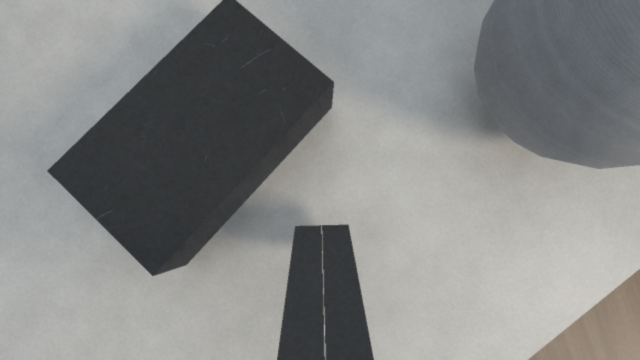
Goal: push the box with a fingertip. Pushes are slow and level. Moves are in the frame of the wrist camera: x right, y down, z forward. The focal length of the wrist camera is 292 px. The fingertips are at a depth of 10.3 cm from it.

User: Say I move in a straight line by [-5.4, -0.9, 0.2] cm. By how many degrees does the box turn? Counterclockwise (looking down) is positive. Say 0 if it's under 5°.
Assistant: -26

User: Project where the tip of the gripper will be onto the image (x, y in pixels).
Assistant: [171, 213]

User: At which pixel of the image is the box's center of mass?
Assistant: [206, 135]

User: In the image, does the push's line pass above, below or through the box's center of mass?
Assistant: Below it

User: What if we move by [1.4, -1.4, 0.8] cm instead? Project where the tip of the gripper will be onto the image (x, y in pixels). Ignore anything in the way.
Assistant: [359, 199]

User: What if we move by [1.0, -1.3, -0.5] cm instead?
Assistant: [351, 204]
